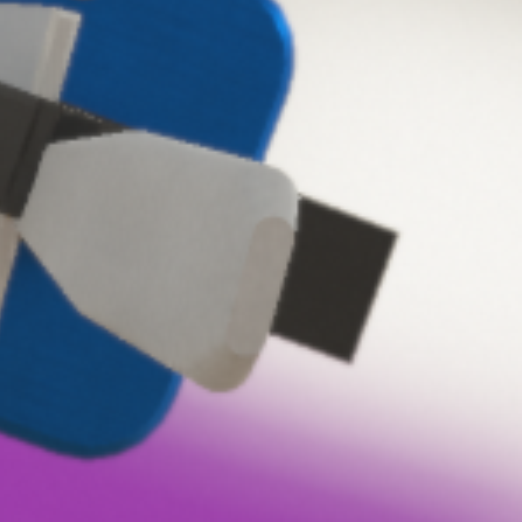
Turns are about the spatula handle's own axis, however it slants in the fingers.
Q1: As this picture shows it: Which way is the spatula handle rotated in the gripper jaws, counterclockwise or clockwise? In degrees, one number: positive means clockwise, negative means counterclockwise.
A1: -5

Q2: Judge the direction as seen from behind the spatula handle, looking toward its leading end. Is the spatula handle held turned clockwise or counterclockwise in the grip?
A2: Clockwise
